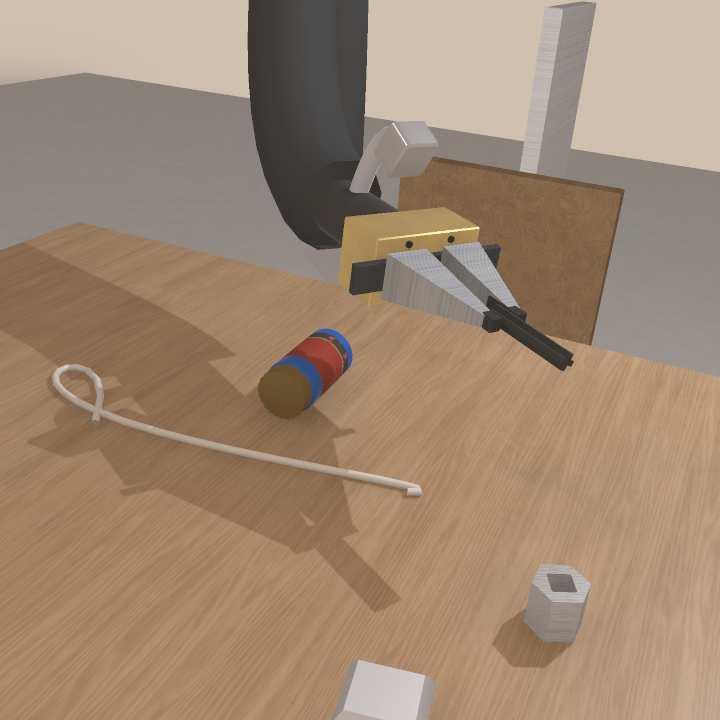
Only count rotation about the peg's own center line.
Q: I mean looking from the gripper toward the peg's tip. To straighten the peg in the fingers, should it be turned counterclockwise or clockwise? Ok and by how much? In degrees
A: 24° clockwise
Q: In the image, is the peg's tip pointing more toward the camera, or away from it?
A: toward
